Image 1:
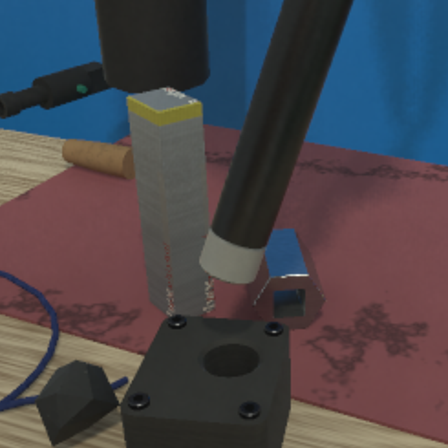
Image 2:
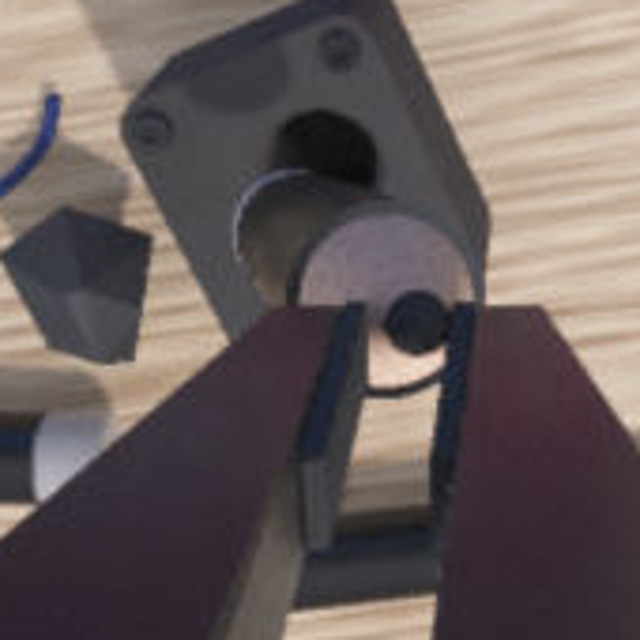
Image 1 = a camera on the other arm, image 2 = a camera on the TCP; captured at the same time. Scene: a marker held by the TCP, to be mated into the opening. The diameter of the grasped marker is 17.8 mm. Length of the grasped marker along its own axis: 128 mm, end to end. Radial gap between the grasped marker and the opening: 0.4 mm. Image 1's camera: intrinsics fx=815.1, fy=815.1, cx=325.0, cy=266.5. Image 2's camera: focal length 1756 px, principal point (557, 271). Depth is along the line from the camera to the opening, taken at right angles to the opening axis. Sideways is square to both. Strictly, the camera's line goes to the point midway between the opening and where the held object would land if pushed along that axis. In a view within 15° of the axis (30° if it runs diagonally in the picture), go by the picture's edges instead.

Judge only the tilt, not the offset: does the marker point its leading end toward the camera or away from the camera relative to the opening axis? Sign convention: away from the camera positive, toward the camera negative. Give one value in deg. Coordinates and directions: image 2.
20

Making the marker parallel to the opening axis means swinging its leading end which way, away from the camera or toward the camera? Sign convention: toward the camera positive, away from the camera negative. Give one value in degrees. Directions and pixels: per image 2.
20

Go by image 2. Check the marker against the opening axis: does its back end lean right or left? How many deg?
5 degrees right

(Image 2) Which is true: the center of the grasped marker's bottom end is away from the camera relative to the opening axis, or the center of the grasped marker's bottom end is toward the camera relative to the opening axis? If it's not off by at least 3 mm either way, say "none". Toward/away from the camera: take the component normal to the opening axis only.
none
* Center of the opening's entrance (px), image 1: (231, 356)
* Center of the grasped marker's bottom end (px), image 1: (226, 271)
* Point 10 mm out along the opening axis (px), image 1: (229, 331)
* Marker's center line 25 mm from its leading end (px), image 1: (251, 197)
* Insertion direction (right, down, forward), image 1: [-0.01, 0.87, 0.50]
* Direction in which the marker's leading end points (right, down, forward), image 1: [-0.34, 0.87, 0.36]
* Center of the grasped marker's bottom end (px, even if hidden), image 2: (294, 231)
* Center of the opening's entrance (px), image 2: (321, 167)
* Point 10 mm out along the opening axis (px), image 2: (313, 186)
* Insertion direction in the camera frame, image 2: [0.00, -0.35, 0.94]
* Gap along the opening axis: 32.0 mm
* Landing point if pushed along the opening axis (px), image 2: (321, 166)
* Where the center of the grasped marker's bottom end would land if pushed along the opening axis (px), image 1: (231, 356)

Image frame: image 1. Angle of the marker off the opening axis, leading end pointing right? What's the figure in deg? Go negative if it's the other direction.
-20

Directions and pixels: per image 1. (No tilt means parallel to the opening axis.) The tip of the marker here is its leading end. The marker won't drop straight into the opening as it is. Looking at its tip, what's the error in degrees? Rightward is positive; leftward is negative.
-20°
